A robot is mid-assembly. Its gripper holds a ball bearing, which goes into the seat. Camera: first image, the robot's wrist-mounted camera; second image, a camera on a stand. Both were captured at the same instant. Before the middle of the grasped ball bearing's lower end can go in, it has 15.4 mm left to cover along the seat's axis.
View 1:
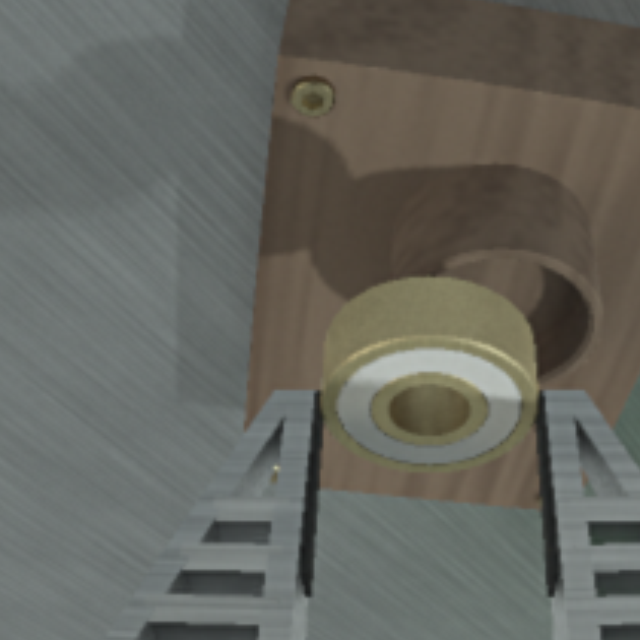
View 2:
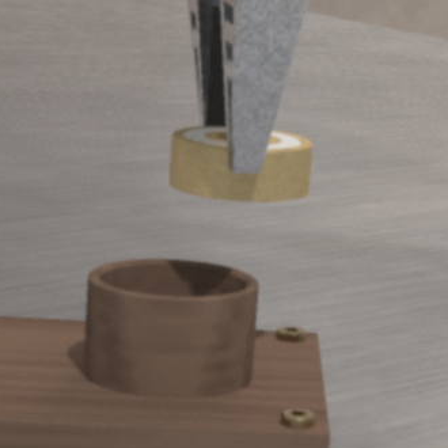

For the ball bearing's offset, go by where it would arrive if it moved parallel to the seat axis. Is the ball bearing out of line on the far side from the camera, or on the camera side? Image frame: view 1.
On the camera side, 13 mm.
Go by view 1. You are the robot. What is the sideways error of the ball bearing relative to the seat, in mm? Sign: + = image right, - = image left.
-9 mm
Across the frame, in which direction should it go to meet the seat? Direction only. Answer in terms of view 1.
right
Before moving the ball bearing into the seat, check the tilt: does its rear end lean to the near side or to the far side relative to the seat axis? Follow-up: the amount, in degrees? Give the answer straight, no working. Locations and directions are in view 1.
0°
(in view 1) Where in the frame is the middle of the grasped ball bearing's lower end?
(429, 351)
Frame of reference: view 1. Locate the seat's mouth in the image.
(496, 329)
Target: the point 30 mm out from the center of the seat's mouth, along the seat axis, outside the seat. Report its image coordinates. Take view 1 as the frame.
(506, 504)
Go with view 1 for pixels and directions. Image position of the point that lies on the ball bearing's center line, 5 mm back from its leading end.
(429, 381)
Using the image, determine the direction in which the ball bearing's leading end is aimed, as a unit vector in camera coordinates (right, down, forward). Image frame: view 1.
[0.00, -0.75, 0.66]
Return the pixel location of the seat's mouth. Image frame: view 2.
(174, 277)
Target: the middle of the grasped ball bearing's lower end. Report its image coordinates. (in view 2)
(239, 187)
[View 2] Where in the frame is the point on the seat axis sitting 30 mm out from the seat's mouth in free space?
(184, 117)
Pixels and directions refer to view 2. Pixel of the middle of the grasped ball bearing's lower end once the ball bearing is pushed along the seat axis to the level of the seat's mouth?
(234, 266)
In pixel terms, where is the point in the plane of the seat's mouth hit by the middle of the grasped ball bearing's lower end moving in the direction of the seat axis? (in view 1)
(429, 265)
